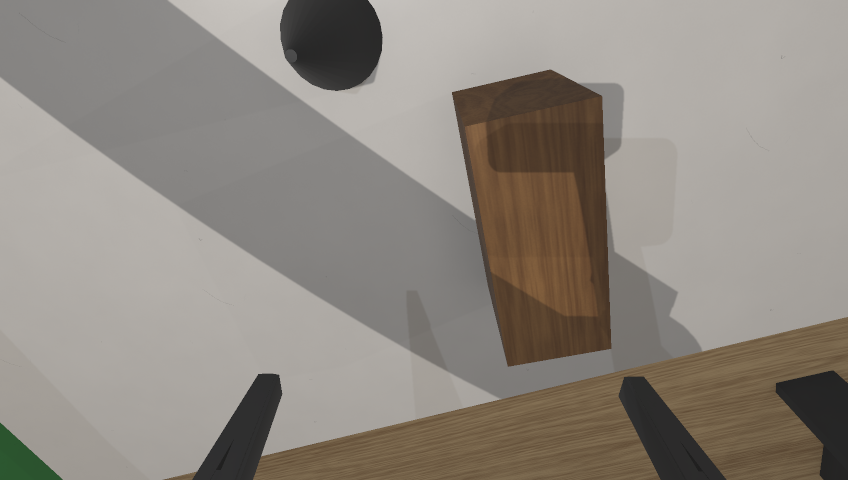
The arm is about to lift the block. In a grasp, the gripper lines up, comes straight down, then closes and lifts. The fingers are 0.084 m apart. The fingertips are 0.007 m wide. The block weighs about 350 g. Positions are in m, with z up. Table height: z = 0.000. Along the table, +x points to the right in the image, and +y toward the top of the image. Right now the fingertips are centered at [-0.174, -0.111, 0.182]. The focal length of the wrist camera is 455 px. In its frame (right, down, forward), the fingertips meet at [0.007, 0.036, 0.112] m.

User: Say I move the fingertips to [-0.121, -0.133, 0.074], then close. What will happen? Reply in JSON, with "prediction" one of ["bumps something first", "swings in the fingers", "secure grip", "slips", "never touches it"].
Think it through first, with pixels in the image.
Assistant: Open fingertips: [459, 246] and [632, 248]
Their height above the table: 0.074 m
Way in: clear.
The fingers overlap it by 0.005 m from their tips.
Width at the pads: 0.058 m
Once gripped, the pads press on it about 15° from head-on.
Weight: about 350 g
Center of mass: [529, 217], 0.001 m horizontally from the middle of where it's gripped
The pads can hold that.
Answer: {"prediction": "secure grip"}
